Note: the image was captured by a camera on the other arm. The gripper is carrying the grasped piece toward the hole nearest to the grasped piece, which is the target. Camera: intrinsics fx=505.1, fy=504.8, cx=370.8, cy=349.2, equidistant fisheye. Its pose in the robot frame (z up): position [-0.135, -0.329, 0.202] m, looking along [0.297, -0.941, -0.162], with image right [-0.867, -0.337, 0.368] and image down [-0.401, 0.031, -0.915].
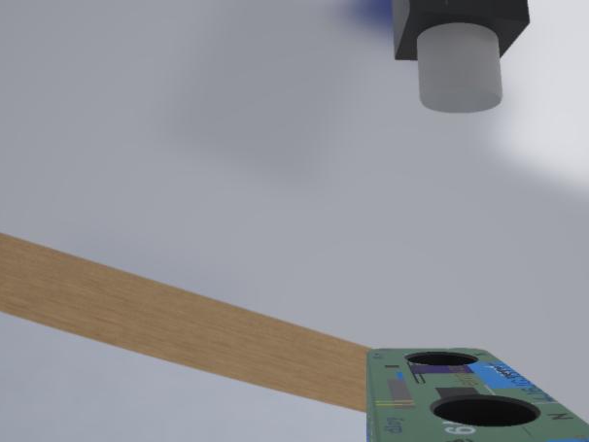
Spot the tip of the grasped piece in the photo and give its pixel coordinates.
(461, 101)
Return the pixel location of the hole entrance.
(485, 409)
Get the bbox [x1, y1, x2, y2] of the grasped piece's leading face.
[421, 88, 500, 113]
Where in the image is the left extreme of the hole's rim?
(433, 406)
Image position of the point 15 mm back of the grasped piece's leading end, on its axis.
(457, 45)
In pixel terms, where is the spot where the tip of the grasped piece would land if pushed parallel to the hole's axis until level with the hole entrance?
(458, 391)
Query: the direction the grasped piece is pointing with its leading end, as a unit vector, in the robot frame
[-0.37, -0.12, -0.92]
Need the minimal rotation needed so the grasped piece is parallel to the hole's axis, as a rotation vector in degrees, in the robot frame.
[-1, -2, 1]
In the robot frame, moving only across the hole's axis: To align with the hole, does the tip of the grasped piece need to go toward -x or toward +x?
-x
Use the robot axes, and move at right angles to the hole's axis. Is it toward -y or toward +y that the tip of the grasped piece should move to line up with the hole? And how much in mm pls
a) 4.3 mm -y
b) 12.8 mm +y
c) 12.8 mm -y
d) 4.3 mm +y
b
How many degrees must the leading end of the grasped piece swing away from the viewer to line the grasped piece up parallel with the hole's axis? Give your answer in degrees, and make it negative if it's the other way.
+1
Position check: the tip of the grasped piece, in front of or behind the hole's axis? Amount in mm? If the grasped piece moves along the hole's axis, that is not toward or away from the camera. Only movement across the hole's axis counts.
13.9 mm behind
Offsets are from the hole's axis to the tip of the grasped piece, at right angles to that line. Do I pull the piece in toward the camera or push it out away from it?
Pull it in toward the camera, 13.9 mm.
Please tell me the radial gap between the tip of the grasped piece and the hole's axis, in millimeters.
15.1
